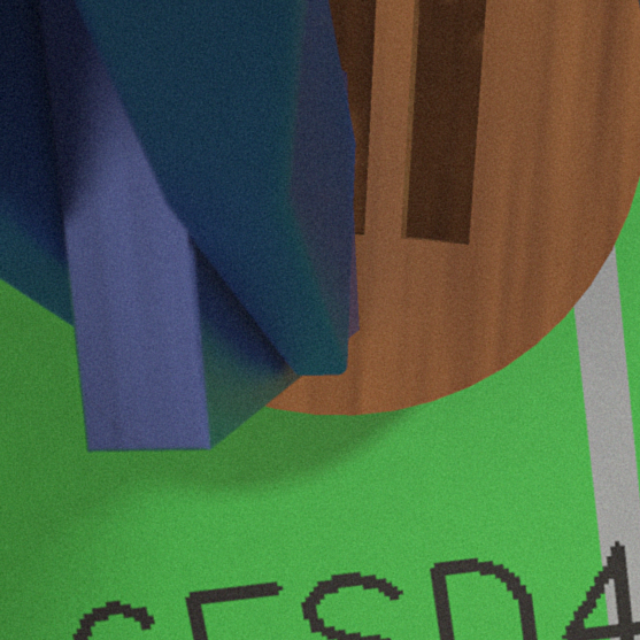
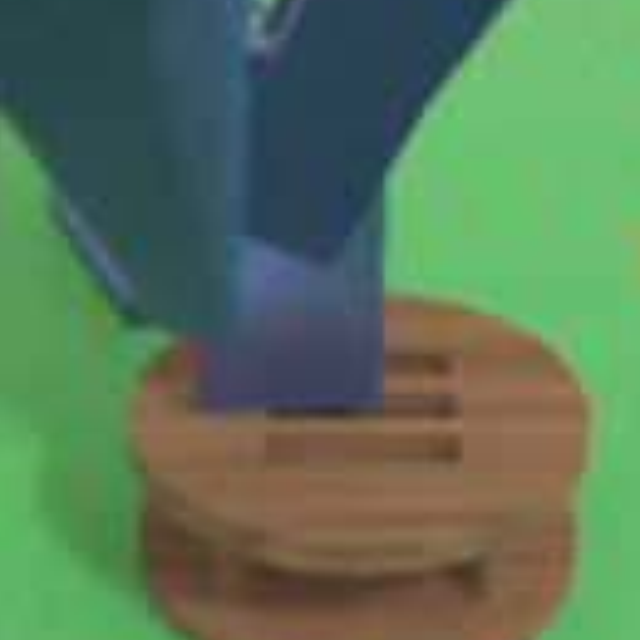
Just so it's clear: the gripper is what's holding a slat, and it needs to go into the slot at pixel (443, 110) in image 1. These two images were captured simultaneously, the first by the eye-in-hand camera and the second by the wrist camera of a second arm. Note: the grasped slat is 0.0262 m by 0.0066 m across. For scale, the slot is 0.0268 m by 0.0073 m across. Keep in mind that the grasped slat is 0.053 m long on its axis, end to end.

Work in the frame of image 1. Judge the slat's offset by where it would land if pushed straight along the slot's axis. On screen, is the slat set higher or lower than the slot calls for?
lower

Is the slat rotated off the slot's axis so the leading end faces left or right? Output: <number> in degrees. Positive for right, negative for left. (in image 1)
0
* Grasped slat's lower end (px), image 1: (321, 205)
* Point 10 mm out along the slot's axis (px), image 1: (435, 100)
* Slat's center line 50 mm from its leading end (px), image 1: (146, 205)
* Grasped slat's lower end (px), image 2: (288, 397)
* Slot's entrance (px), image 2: (363, 448)
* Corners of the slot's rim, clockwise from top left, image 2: (266, 433), (458, 433), (461, 463), (264, 463)
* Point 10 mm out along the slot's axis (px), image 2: (364, 387)
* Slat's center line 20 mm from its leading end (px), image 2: (286, 275)
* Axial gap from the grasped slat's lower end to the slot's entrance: 0.6 mm
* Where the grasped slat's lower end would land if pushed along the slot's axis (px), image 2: (288, 400)
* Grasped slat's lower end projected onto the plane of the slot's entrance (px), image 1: (322, 205)
